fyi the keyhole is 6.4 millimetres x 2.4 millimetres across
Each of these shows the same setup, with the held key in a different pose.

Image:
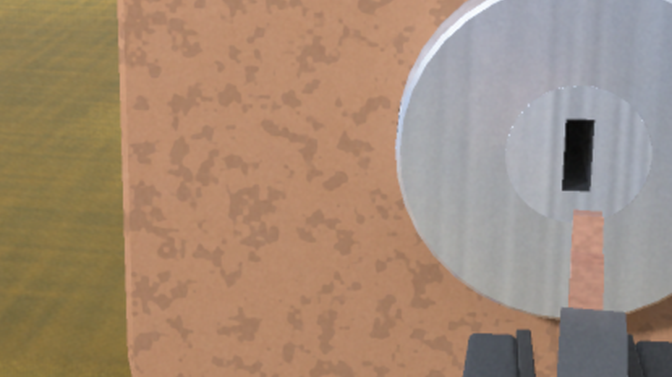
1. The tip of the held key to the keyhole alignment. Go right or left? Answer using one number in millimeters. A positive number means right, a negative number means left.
0.5
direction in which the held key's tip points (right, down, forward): [0.17, -0.28, 0.94]

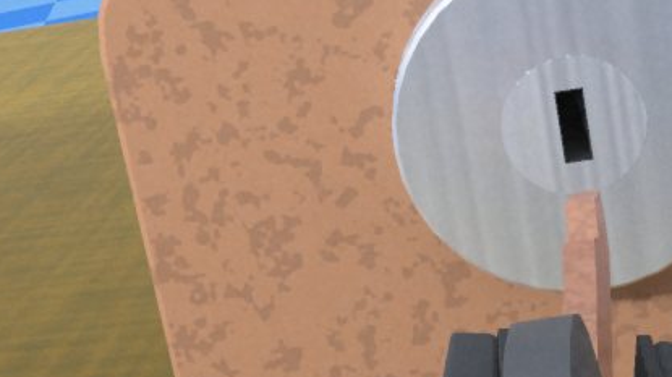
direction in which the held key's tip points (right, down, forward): [0.17, -0.32, 0.93]

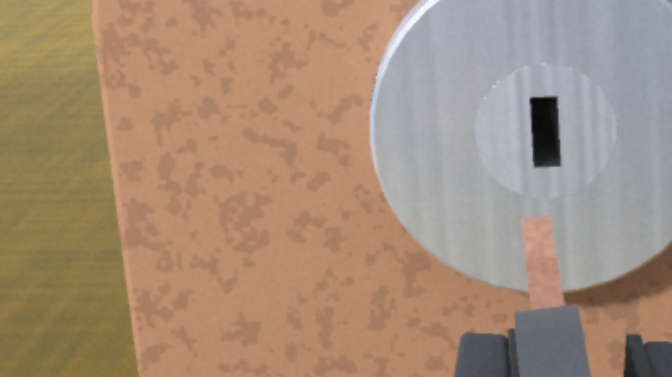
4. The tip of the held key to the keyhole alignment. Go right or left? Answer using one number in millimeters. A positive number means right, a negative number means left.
1.9
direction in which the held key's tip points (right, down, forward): [0.09, -0.26, 0.96]

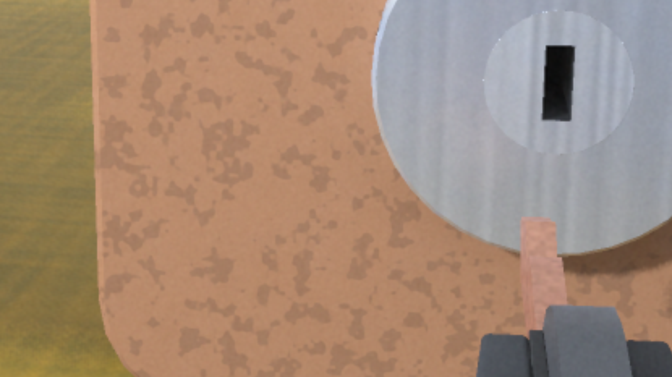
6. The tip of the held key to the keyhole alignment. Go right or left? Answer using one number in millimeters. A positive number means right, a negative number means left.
3.9
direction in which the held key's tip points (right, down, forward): [0.09, -0.26, 0.96]

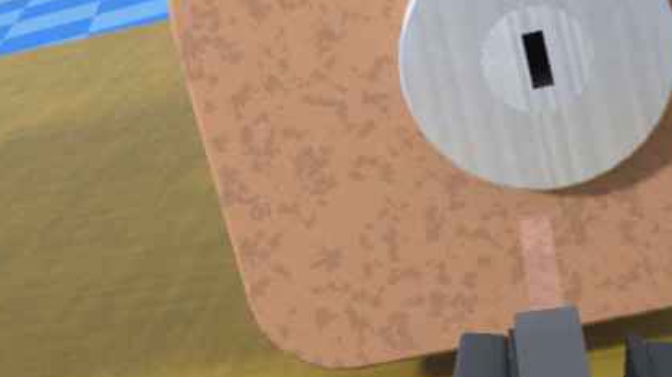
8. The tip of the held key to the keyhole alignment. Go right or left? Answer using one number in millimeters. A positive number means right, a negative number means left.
2.7
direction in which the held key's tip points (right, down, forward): [0.08, -0.27, 0.96]
